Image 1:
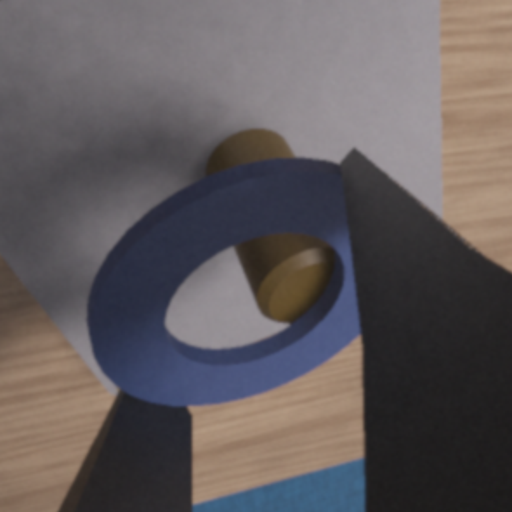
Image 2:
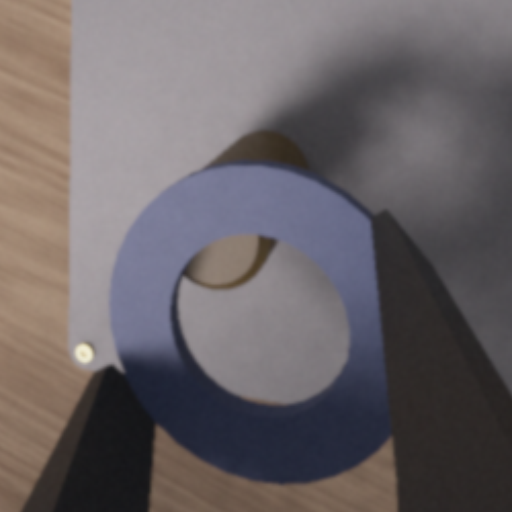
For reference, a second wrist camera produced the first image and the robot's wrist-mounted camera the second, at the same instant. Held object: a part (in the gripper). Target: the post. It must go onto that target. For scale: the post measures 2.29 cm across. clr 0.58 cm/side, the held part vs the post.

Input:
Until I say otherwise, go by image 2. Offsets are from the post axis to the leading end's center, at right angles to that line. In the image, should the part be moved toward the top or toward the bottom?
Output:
Top
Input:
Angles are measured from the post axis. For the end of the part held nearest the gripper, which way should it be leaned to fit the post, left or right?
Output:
right
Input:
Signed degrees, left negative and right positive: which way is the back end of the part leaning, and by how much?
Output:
-2°
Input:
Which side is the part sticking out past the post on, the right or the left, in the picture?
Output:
right
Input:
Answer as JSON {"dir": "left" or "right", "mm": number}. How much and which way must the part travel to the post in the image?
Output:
{"dir": "left", "mm": 11}
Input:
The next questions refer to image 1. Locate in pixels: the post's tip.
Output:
(312, 294)
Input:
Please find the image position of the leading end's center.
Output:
(251, 287)
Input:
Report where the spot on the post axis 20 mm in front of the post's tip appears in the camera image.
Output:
(353, 376)
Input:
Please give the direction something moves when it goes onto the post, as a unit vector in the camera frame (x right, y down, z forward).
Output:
[-0.30, -0.61, 0.73]
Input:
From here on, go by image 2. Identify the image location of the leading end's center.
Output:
(262, 315)
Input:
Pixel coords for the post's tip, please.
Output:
(211, 237)
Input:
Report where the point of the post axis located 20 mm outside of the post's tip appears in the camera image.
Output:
(174, 279)
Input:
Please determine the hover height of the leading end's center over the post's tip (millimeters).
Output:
3 mm
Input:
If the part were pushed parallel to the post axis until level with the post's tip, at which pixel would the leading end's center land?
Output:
(266, 309)
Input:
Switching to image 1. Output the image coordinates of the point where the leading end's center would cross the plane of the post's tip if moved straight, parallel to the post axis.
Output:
(247, 277)
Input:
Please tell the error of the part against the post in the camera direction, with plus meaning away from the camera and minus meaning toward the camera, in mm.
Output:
-14 mm
